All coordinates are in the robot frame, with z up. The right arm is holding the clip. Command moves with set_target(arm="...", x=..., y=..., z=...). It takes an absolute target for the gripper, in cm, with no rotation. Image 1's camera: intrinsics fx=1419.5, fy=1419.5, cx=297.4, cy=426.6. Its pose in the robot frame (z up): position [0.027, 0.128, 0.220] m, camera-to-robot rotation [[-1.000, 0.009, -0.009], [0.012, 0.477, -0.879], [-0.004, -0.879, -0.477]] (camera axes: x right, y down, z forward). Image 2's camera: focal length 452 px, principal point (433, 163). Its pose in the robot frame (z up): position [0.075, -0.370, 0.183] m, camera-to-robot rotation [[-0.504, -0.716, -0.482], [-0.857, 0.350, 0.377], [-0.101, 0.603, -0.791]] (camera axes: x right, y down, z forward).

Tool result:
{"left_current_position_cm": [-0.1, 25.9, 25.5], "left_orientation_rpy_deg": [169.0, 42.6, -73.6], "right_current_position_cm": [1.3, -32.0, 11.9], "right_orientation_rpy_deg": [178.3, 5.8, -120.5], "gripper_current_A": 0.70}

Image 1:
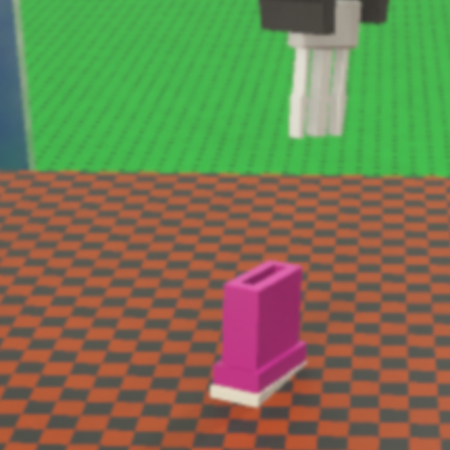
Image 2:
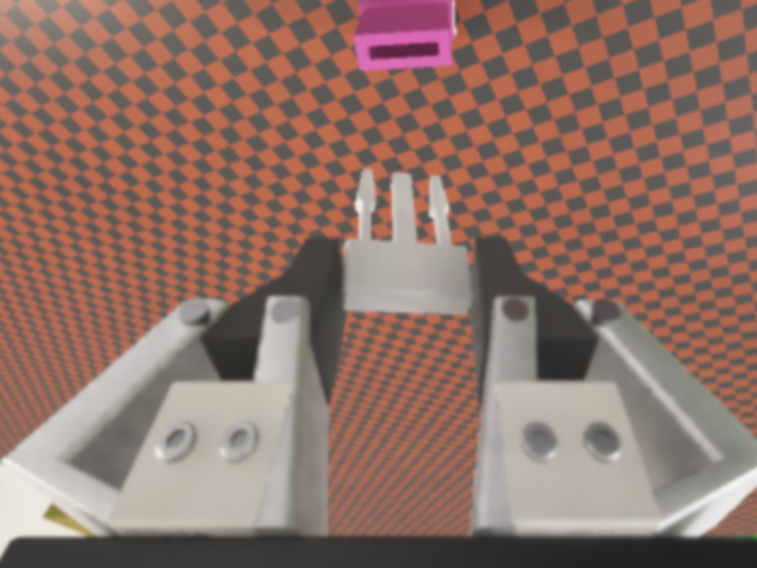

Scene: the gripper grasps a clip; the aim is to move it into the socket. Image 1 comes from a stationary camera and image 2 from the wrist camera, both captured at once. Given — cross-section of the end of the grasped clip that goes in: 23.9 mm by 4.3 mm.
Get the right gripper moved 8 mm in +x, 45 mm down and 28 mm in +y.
set_target(arm="right", x=2.1, y=-29.2, z=7.4)
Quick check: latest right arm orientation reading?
[178.3, 5.8, -120.5]
